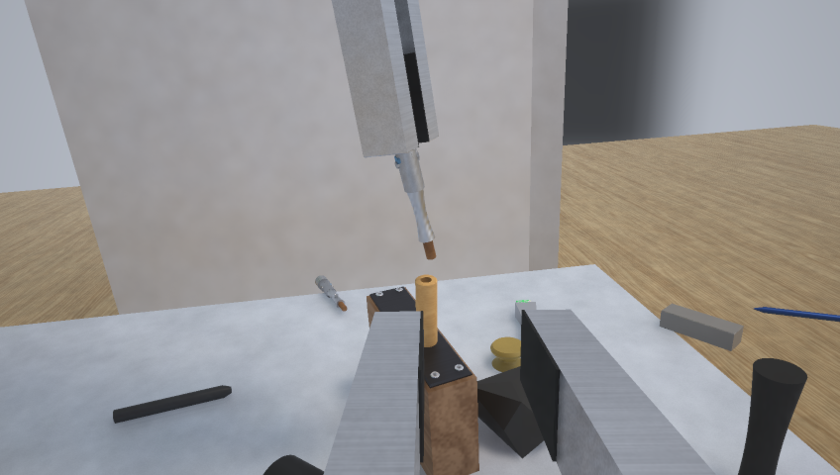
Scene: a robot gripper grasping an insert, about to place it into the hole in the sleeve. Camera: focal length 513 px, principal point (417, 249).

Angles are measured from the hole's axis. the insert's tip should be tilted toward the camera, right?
yes
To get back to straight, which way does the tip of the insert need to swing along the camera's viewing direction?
Toward the camera
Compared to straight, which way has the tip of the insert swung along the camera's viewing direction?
Away from the camera
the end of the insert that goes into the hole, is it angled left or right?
right
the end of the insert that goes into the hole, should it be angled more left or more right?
left
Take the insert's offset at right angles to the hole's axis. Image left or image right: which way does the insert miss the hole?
Image right
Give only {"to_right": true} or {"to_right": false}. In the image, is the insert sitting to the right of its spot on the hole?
{"to_right": true}
